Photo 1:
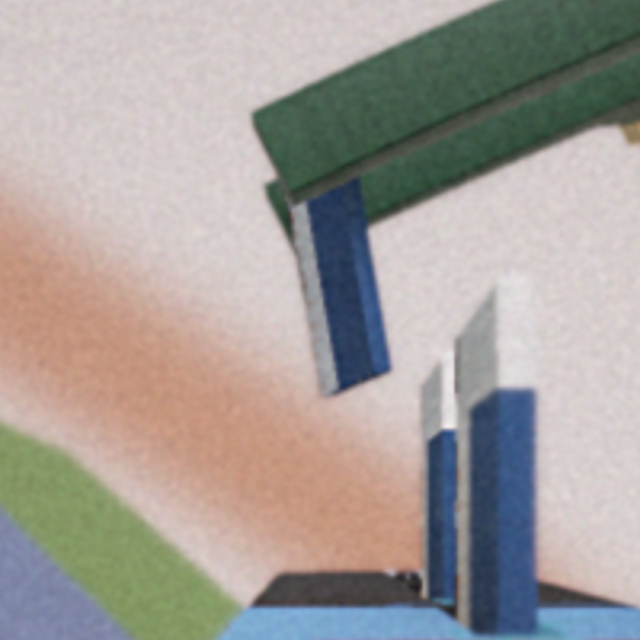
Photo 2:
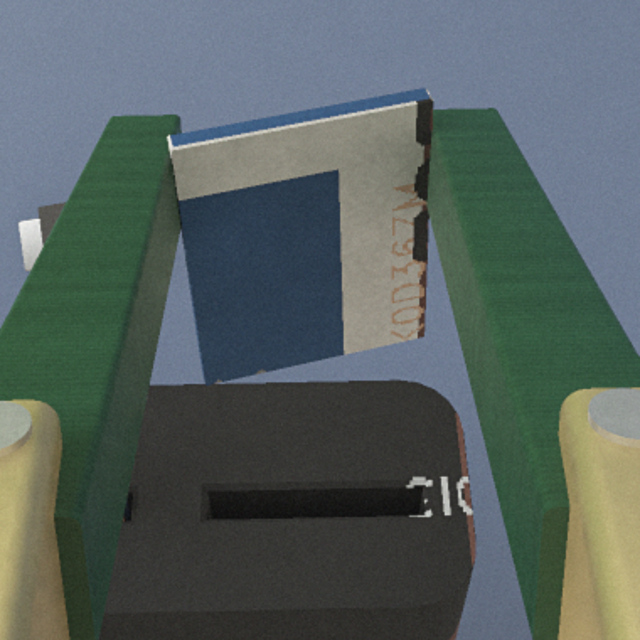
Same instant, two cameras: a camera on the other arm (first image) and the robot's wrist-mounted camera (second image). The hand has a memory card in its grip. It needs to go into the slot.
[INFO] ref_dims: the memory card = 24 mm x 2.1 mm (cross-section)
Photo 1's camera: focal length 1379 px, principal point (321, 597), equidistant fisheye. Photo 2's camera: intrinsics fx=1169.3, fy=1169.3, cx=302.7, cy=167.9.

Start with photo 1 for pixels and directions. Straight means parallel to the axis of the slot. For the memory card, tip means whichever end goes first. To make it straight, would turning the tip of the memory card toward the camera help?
Yes
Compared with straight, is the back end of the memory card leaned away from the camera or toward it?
Toward the camera
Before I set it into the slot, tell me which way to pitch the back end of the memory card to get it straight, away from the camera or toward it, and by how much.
Away from the camera by 2°
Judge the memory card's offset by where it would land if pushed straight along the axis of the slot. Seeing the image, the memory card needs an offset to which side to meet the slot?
The right
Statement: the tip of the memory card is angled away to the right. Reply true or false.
true
